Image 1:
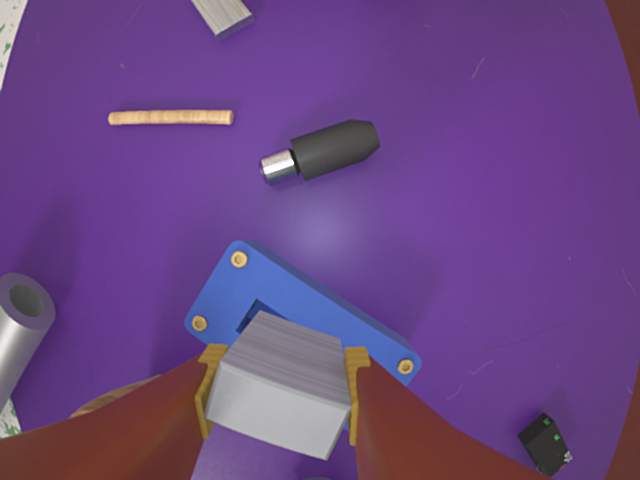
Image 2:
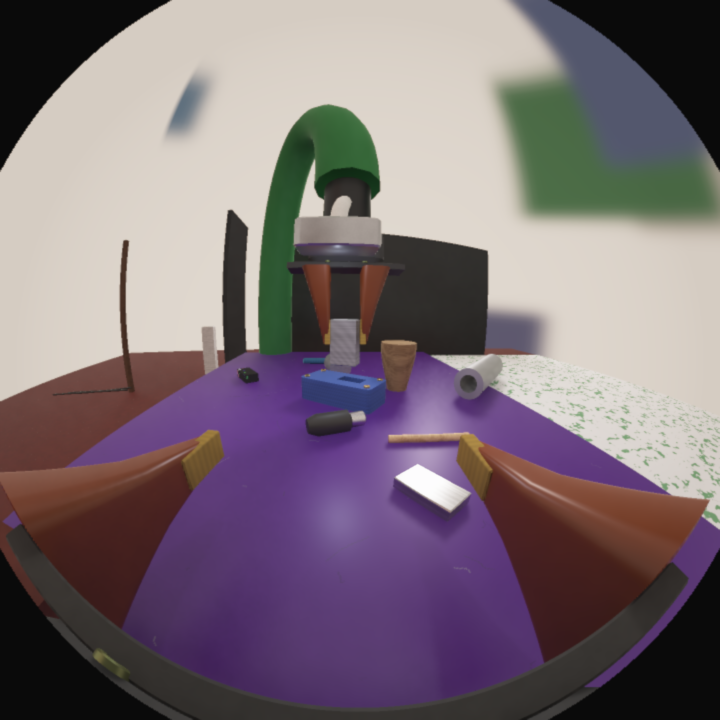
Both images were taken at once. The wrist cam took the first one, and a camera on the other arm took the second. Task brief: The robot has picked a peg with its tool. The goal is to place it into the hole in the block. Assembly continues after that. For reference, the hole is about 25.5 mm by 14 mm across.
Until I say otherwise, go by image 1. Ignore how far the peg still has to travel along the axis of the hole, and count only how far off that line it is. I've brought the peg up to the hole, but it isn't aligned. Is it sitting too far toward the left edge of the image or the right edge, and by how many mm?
The right edge, 5.5 mm
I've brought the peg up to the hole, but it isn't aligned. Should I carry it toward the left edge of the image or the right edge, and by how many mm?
The left edge, 5.5 mm
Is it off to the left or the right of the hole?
right
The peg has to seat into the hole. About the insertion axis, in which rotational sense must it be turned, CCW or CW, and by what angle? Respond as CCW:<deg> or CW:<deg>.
CW:14
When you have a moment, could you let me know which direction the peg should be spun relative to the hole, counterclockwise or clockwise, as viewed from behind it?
Clockwise
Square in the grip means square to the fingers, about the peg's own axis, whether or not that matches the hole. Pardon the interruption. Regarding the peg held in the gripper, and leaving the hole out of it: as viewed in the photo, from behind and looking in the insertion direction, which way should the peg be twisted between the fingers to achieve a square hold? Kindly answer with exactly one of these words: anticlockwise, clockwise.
anticlockwise
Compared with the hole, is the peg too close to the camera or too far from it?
Too close
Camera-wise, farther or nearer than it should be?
Nearer
